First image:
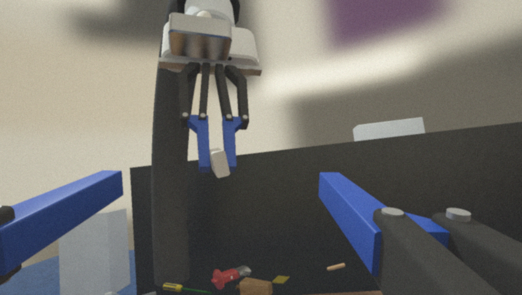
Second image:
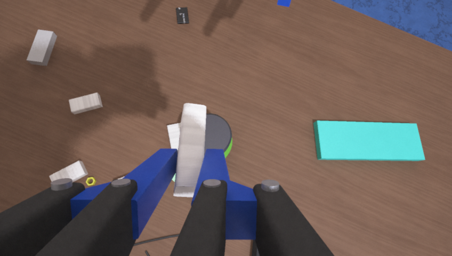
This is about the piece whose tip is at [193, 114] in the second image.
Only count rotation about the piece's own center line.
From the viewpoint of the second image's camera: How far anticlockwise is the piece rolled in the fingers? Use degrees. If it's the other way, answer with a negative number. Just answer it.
-13.1
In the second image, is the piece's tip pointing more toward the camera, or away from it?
Away
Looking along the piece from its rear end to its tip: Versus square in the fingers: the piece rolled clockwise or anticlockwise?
Clockwise
